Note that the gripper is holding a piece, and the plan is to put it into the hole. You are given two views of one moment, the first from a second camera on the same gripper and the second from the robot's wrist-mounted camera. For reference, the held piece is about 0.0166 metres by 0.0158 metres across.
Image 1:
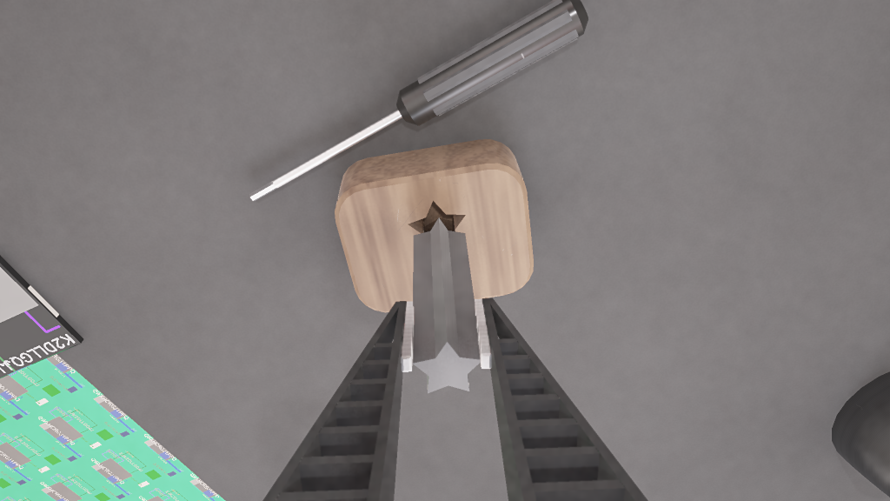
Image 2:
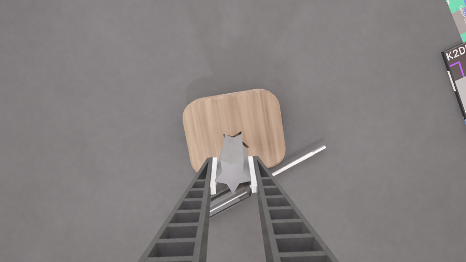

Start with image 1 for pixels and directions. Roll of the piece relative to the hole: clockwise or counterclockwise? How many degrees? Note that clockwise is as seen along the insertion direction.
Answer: clockwise, 8°
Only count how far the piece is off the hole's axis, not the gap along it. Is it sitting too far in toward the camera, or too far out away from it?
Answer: Too far out away from it
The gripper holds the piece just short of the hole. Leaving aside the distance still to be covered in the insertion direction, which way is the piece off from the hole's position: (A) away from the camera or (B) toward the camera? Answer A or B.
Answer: A
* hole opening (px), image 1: [438, 227]
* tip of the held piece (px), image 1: [439, 241]
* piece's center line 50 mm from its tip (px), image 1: [445, 340]
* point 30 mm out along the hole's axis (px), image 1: [441, 278]
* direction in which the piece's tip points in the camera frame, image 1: [-0.05, -0.51, 0.86]
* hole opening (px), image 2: [234, 144]
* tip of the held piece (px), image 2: [233, 145]
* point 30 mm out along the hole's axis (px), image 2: [233, 156]
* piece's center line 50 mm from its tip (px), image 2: [232, 167]
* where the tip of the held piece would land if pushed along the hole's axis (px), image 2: [233, 142]
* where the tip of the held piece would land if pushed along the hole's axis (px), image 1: [438, 231]
